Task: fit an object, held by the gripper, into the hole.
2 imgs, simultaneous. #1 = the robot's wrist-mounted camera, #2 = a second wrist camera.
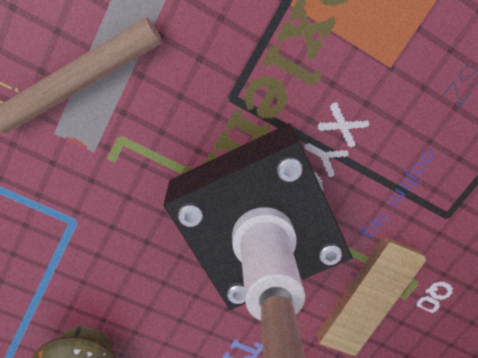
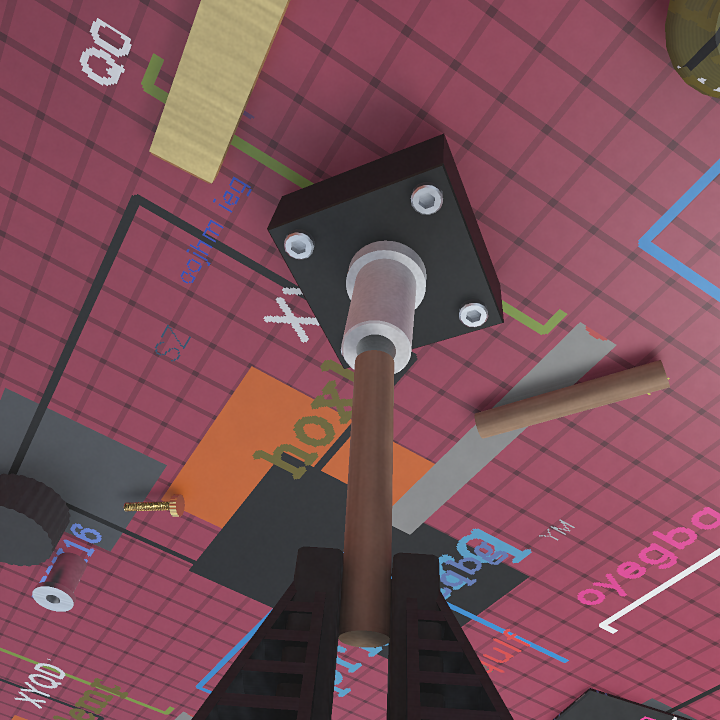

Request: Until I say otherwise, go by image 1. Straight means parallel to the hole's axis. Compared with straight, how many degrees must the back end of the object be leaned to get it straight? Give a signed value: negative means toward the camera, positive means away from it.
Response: +15°

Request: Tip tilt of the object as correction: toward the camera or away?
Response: As correction, the tip should be tilted 15° toward the camera.

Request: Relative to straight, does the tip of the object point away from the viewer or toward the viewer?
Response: away
